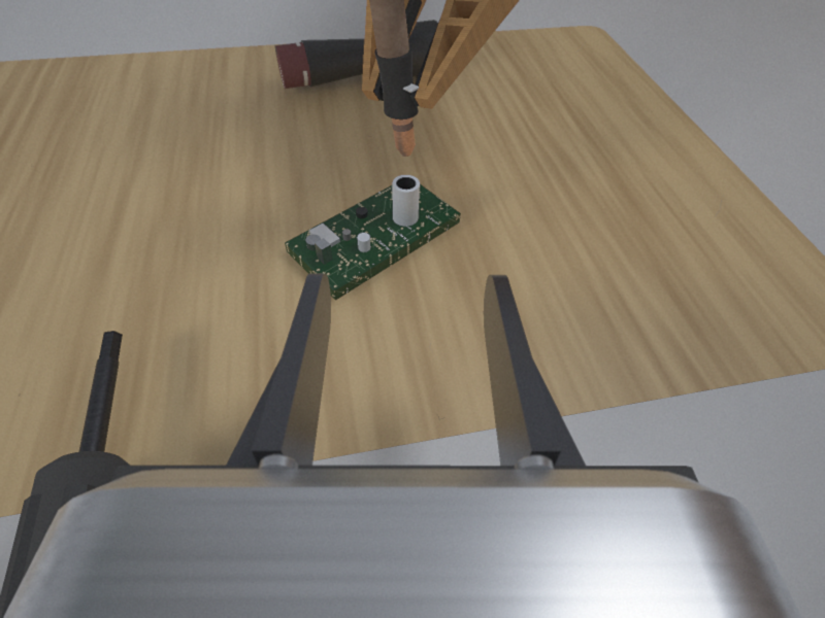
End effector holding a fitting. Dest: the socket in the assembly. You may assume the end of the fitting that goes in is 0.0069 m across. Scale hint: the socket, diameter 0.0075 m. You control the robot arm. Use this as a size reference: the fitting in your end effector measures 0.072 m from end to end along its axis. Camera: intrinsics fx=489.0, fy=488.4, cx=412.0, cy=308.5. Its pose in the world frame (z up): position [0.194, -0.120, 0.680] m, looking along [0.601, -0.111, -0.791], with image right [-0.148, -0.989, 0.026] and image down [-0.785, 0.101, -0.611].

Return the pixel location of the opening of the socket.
(406, 183)

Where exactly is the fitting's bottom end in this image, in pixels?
(406, 153)

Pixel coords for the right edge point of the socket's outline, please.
(416, 183)

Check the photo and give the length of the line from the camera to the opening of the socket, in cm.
18.7 cm

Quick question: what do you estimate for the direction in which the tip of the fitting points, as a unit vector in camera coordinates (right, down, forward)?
[0.11, 0.65, 0.75]

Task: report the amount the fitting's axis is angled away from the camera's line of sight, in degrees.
59 degrees

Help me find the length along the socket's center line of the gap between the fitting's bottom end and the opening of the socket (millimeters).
13 mm

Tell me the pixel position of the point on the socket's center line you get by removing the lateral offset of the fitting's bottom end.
(406, 153)

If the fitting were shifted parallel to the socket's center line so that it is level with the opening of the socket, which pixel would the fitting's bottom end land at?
(406, 183)

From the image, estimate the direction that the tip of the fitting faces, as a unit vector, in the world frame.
[-0.08, -0.12, -0.99]

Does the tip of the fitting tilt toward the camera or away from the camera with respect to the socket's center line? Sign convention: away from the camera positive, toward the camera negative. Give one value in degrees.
-3

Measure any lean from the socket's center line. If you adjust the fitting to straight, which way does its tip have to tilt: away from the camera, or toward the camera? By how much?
Away from the camera, 3 degrees

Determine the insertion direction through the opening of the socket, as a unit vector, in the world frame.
[0.00, 0.00, -1.00]

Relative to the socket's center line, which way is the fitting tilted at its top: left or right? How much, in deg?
left, 8 degrees

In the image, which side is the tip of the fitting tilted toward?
Right

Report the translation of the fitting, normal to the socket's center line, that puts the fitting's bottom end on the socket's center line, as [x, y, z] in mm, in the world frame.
[0.1, -0.1, 0.0]

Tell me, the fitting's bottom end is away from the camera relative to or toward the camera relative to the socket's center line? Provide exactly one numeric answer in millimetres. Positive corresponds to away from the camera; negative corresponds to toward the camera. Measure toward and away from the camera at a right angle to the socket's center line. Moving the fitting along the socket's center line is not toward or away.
0

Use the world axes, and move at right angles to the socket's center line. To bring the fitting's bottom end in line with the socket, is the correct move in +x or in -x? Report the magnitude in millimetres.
0 mm
